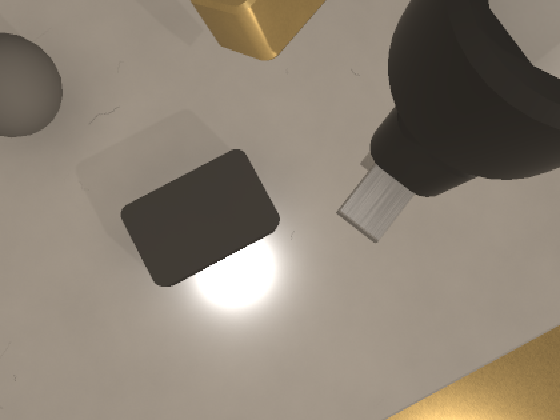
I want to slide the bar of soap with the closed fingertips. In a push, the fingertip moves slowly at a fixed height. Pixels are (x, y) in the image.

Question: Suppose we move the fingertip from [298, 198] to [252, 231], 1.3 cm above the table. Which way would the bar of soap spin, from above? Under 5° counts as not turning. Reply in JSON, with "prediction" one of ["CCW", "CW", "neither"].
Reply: {"prediction": "CW"}

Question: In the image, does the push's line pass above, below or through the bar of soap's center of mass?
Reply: Below it

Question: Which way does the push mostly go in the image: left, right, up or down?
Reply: left
